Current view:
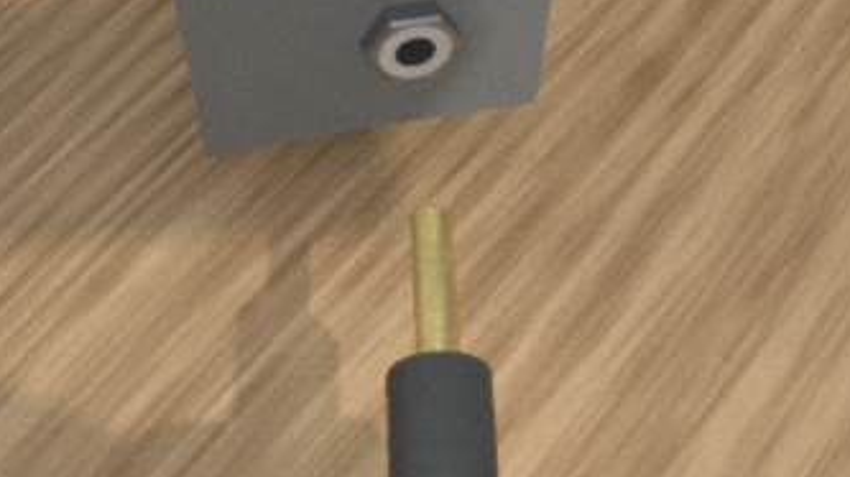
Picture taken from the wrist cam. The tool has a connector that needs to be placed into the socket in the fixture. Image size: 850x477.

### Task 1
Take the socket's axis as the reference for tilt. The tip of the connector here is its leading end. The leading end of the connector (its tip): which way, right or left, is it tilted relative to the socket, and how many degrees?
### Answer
Right, 11°
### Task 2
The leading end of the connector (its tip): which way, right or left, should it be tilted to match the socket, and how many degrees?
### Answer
Left, 11°
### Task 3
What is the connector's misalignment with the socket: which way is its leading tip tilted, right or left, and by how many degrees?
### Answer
Right, 11 degrees
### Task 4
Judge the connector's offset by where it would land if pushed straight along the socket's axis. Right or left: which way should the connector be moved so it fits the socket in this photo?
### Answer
right
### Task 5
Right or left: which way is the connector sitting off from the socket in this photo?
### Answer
left
